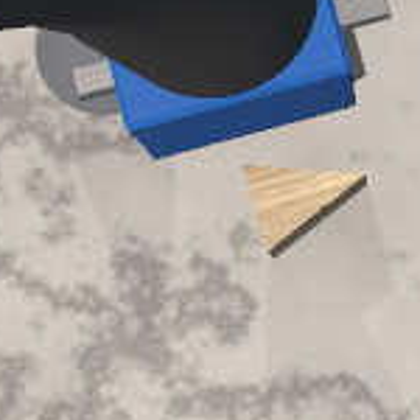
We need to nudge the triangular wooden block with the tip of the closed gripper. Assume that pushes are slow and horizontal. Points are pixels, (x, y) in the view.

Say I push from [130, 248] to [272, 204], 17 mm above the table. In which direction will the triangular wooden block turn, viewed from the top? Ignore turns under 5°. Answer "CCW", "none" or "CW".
none
